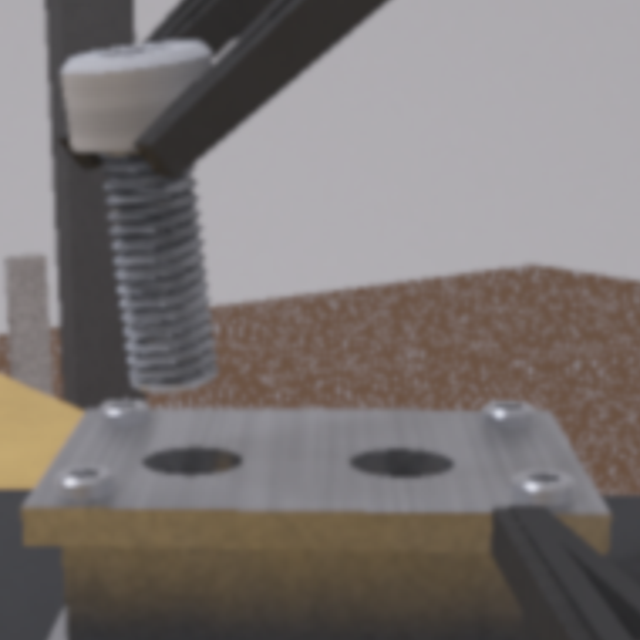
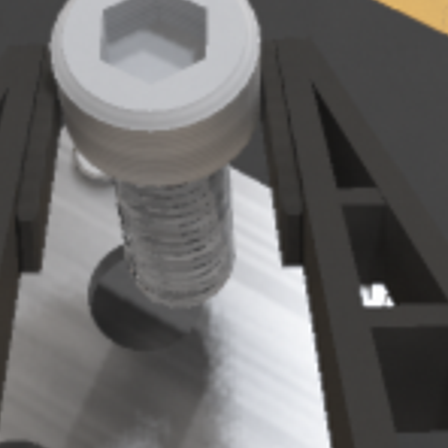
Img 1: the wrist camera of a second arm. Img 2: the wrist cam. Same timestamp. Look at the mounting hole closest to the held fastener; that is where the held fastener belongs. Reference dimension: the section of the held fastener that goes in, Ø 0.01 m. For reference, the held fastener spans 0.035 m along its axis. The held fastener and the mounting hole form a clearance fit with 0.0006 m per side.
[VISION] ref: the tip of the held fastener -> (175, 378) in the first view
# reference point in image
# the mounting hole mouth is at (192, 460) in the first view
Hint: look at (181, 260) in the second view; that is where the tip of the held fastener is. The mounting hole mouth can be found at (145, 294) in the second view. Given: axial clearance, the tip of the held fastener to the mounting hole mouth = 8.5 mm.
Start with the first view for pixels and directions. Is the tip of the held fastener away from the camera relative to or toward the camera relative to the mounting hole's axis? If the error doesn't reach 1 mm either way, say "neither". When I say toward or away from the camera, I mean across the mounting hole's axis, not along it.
Away
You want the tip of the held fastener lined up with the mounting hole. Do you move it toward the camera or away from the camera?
Toward
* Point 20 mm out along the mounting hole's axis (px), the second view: (134, 213)
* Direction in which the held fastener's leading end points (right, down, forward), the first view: [0.12, 0.93, 0.34]
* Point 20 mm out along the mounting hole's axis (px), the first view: (188, 280)
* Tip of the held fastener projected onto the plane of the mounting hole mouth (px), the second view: (184, 292)
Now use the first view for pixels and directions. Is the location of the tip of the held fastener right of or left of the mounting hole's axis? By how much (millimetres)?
Left, 2 mm
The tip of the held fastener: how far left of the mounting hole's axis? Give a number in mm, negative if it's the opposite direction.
+2
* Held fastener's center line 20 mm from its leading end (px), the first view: (153, 199)
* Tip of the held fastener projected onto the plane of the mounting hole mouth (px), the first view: (176, 453)
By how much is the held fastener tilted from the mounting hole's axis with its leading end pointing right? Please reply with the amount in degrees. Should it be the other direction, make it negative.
+5
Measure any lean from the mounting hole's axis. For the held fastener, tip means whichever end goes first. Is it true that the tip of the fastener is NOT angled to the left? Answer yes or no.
yes
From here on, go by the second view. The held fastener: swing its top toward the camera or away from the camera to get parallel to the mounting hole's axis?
Toward
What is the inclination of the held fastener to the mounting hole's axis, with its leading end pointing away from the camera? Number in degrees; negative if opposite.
-7
